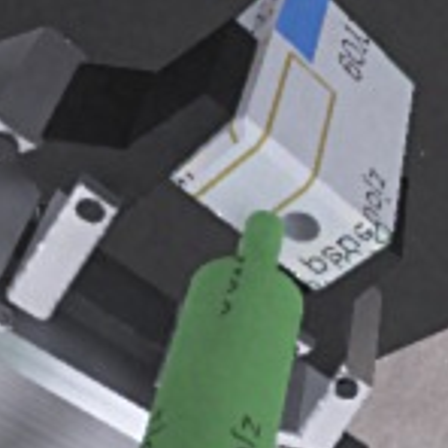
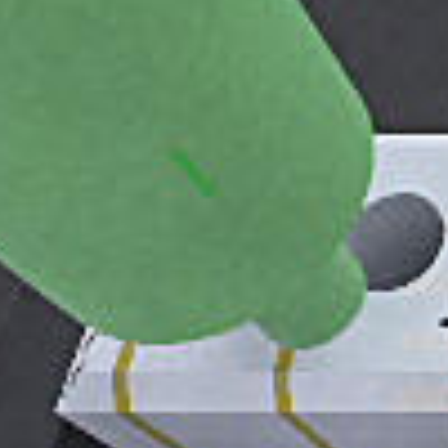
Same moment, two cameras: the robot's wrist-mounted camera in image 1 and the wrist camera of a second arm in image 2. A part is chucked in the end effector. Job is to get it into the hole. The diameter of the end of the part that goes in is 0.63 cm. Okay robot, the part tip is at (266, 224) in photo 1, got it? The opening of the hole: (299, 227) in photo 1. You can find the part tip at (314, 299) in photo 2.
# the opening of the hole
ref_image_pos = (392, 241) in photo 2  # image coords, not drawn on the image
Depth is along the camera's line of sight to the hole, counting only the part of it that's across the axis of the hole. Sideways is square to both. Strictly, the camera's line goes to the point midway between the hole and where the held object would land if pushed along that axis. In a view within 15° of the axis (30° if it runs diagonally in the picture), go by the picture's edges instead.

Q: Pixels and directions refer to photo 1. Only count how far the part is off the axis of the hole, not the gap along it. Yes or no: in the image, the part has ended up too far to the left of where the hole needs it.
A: Yes

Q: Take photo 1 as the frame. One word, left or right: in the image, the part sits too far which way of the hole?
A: left

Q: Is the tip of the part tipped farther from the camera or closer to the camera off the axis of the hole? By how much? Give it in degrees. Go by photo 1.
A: Closer, 1 degree

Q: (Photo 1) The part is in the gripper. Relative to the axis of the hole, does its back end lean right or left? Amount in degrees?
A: Right, 1 degree

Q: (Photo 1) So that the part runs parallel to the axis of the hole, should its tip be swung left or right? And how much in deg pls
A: Right, 1 degree
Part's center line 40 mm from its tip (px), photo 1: (214, 425)
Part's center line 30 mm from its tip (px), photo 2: (93, 56)
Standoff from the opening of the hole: 0 mm
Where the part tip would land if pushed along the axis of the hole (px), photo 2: (315, 300)
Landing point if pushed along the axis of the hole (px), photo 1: (266, 224)
